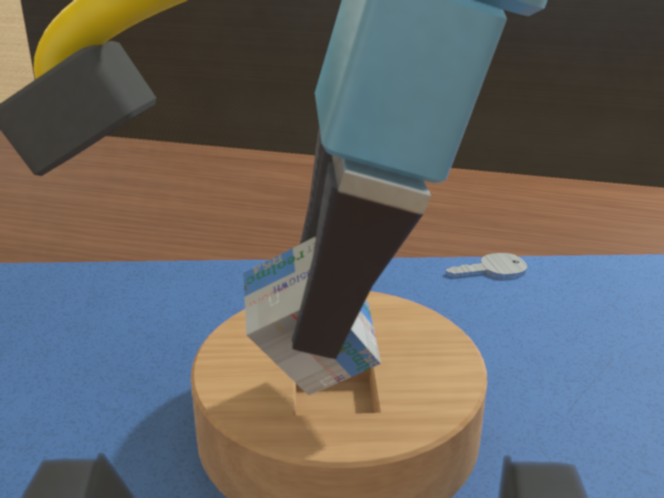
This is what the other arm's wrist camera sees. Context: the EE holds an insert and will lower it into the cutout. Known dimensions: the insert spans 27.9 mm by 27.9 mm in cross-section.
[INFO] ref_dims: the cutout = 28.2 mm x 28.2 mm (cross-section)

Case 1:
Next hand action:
Swing the insert's upper end 29° right and 19° away from the camera, pivoting on its lower end. Shift the insert 2 mm left. Then guide it straight in.

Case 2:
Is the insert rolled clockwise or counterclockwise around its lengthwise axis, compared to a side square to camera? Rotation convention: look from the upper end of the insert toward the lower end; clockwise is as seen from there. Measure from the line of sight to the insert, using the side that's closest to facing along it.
clockwise
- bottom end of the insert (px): [339, 348]
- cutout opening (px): [334, 386]
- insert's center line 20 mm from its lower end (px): [310, 316]
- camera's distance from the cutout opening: 27.7 cm
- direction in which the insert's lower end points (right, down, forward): [0.48, 0.61, 0.63]
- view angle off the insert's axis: 45°
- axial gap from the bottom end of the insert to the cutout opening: 17 mm
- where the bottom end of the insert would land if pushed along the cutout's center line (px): [339, 386]
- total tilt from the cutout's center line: 34°
